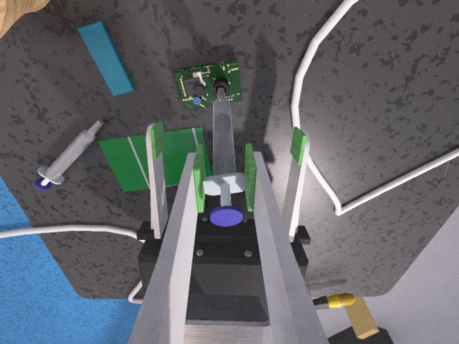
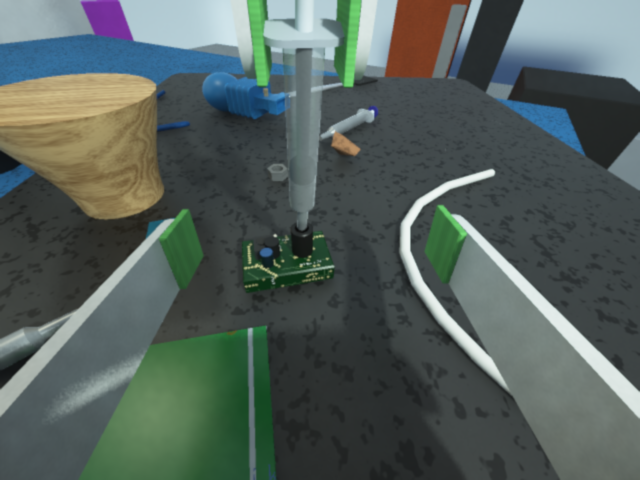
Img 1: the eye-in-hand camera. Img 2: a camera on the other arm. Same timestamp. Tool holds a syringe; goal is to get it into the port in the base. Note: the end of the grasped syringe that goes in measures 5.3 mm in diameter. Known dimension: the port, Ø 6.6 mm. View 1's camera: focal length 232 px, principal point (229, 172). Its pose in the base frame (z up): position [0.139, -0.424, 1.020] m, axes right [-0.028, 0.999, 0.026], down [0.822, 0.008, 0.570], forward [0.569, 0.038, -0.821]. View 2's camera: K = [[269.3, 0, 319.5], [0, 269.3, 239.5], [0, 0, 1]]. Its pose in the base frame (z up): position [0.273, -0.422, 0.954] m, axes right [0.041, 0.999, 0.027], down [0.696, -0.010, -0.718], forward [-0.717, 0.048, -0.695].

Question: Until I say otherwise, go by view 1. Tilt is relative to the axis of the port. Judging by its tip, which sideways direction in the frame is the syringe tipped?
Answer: Left

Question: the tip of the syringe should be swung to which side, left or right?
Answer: right

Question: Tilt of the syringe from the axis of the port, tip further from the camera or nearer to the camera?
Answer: Nearer

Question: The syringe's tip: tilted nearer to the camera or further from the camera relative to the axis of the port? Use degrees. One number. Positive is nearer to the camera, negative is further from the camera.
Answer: 13
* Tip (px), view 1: (220, 90)
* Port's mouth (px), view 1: (220, 90)
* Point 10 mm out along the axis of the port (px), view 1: (220, 95)
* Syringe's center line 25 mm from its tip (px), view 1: (221, 113)
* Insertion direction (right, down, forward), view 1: [-0.03, -0.57, 0.82]
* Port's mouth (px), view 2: (301, 228)
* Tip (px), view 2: (301, 226)
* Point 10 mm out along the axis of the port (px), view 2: (301, 210)
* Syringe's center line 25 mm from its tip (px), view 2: (302, 188)
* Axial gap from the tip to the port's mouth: 0.6 mm
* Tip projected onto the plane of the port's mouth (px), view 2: (301, 227)
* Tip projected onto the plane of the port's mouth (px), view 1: (220, 90)

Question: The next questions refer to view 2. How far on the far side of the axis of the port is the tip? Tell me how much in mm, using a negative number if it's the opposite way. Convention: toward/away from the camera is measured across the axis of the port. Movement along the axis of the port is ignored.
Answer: 0.4
